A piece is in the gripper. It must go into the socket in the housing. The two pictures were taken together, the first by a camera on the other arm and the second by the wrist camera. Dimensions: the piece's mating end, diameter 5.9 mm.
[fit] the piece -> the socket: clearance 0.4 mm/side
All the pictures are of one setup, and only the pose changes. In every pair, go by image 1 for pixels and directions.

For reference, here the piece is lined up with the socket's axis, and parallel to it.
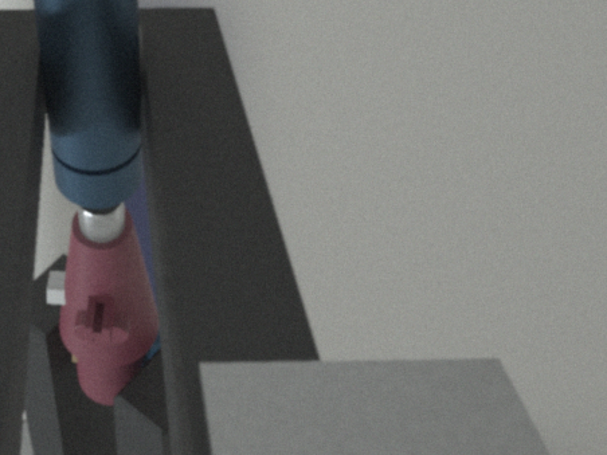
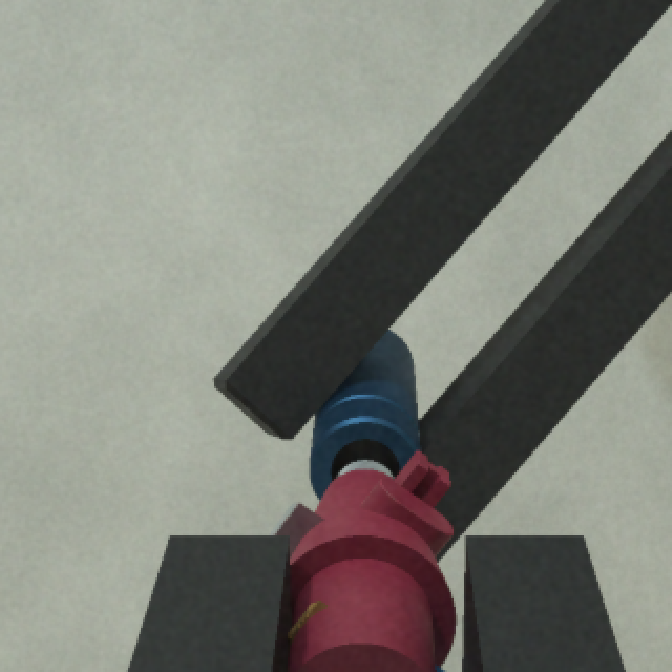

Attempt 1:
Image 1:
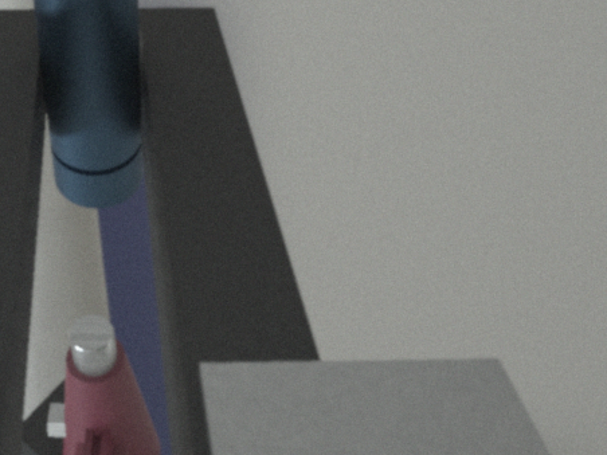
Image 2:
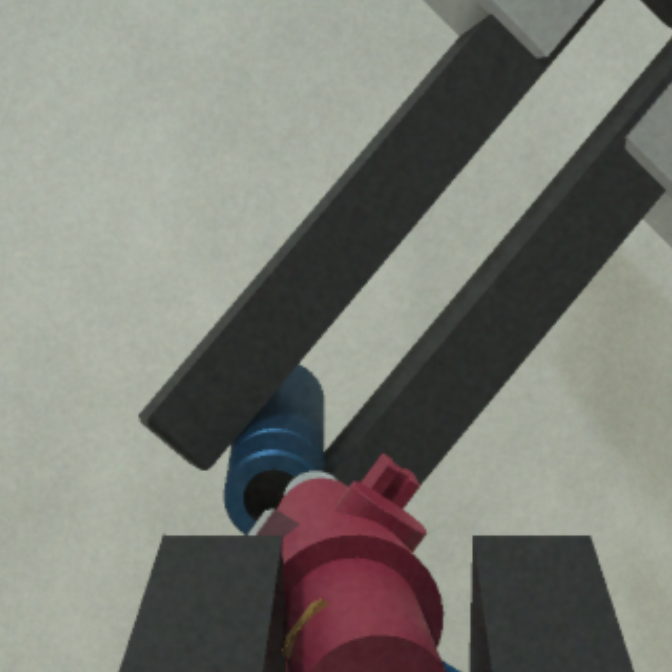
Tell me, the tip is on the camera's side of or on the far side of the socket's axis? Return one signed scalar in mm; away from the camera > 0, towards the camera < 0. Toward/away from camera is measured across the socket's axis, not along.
-8.9
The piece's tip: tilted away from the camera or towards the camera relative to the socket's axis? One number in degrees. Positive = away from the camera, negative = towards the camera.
5.6
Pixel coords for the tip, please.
x=91, y=332

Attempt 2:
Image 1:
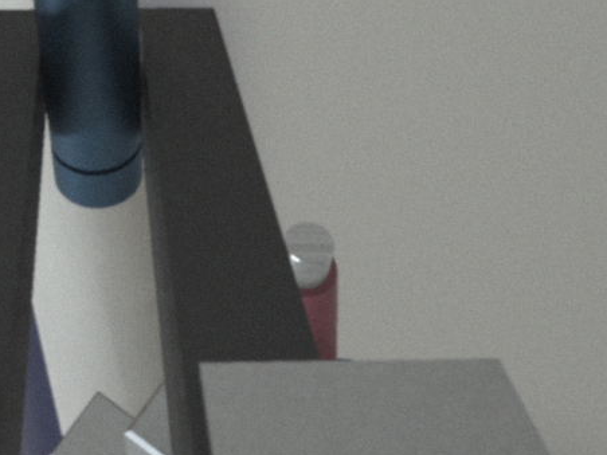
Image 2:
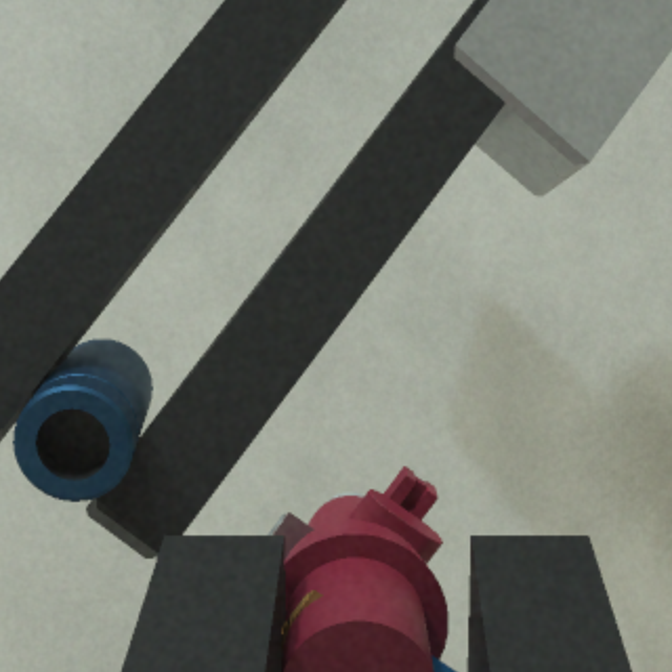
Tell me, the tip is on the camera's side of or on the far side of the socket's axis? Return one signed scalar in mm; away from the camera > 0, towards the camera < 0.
-7.4
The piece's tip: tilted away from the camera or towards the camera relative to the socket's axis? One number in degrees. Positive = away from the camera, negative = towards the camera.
-3.4
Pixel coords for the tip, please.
x=309, y=242

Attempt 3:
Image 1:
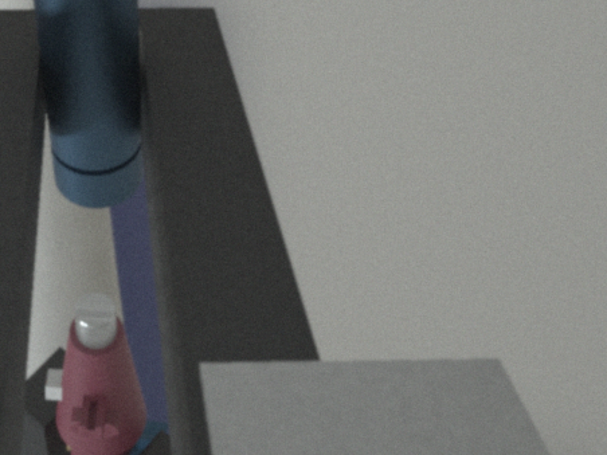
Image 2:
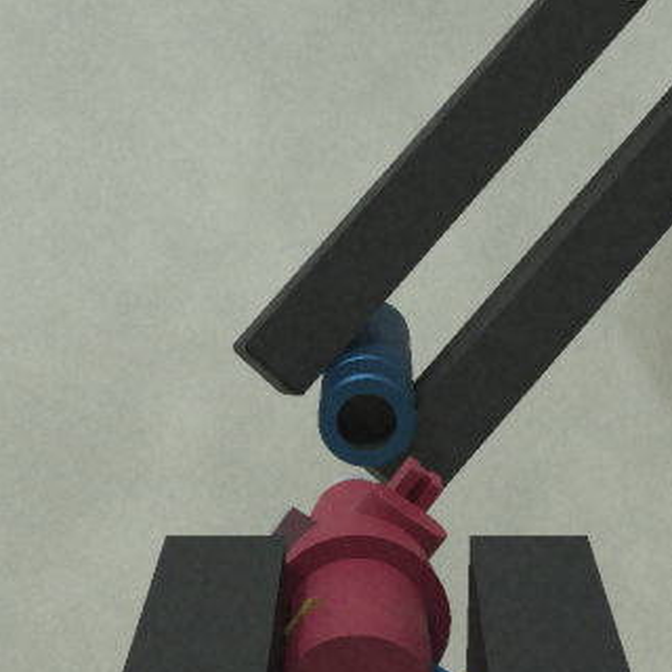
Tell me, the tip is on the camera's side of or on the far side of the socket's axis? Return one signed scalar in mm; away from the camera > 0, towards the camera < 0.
-0.7
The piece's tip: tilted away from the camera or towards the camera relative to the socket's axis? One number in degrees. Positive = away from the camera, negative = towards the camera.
2.2
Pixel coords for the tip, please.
x=95, y=309
